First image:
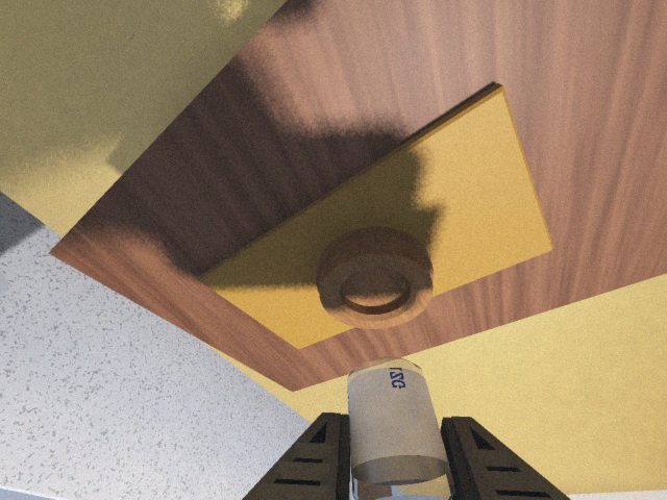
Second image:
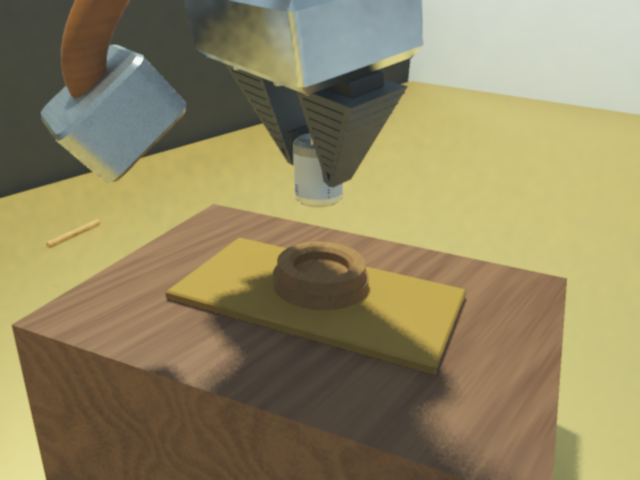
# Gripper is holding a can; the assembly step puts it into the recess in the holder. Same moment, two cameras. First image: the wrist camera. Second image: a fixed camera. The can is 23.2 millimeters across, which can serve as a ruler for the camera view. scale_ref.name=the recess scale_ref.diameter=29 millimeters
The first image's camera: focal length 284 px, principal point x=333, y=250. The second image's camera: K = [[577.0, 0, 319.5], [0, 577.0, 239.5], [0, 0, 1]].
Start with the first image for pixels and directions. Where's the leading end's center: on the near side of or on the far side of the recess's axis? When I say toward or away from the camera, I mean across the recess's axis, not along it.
near side

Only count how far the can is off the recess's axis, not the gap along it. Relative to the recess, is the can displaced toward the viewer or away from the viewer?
Toward the viewer

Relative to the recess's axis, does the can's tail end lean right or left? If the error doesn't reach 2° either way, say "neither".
right

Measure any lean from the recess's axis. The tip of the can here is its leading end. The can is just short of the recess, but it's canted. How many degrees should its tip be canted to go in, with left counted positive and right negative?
-3°
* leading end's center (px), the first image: x=384, y=373
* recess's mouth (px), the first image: x=375, y=296
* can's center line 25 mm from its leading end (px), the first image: x=400, y=474
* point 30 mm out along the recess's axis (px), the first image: x=383, y=367
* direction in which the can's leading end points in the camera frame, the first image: [-0.01, -0.61, 0.79]
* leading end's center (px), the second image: x=318, y=200
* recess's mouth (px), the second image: x=321, y=260
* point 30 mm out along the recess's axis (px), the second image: x=324, y=206
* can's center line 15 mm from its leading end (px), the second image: x=318, y=170
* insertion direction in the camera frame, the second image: [-0.04, 0.90, 0.43]
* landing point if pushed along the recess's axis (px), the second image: x=316, y=262
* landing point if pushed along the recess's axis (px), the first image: x=375, y=290

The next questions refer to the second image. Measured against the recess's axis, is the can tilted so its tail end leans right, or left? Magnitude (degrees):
left, 3°

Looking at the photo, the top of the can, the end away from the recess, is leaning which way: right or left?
left
